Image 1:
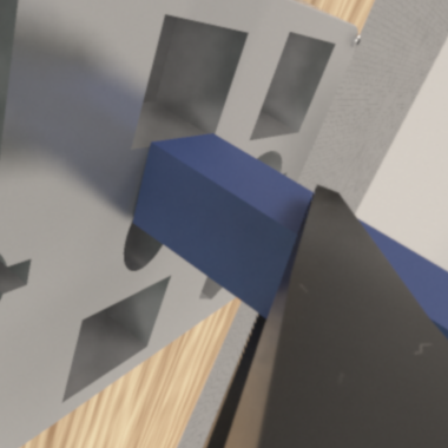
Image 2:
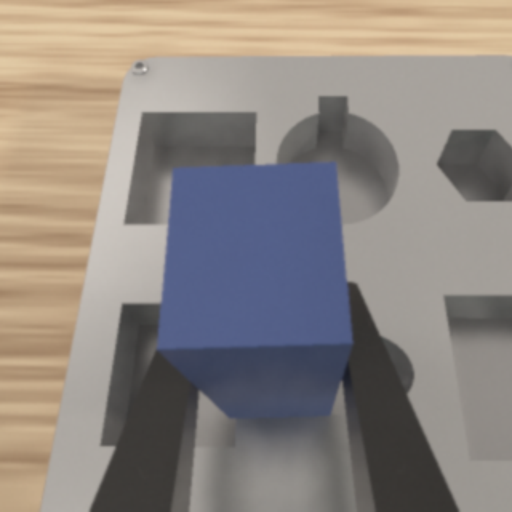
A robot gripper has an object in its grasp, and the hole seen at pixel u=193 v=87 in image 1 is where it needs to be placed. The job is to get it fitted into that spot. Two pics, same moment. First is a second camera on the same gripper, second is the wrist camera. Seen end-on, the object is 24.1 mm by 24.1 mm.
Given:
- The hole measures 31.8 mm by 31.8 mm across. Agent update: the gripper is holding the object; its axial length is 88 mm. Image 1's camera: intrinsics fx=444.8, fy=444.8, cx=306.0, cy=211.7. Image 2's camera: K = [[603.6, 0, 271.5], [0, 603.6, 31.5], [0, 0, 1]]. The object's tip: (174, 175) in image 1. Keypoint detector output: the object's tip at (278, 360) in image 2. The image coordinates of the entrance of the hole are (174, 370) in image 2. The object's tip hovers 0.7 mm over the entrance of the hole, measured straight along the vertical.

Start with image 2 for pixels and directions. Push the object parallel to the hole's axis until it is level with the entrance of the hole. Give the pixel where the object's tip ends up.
(278, 361)
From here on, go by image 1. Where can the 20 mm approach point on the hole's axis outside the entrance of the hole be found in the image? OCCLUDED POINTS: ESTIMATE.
(255, 123)
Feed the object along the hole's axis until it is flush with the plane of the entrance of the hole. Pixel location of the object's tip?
(172, 174)
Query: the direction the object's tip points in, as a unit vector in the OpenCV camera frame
[-0.82, -0.50, 0.30]
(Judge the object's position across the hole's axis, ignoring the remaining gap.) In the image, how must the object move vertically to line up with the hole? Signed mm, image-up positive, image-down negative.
+22.7 mm
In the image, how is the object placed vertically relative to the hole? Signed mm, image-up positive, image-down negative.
-22.7 mm
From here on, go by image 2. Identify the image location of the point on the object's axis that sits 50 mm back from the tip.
(268, 314)
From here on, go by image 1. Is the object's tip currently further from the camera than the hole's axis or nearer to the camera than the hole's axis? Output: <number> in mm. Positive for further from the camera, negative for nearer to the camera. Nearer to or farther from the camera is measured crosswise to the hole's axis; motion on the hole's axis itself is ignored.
13.0
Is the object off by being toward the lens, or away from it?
Away from the lens, 13.0 mm.
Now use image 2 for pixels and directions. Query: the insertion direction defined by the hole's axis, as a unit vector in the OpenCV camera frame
[0.02, 0.62, 0.78]
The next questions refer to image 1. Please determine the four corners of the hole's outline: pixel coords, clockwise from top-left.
(165, 14), (248, 32), (213, 138), (130, 149)
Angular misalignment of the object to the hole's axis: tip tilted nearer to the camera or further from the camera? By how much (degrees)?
Further, 1.7°
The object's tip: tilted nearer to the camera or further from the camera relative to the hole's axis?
Further
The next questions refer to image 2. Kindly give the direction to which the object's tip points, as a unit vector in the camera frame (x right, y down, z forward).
[0.05, 0.61, 0.79]
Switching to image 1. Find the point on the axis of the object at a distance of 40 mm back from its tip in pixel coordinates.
(288, 250)
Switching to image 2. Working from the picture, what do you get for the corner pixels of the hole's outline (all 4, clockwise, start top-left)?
(121, 302), (240, 303), (234, 447), (99, 446)
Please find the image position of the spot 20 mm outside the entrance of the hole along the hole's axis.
(161, 354)
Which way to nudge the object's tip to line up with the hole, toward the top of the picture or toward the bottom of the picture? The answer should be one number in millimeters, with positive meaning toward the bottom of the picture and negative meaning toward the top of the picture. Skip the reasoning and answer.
1.9
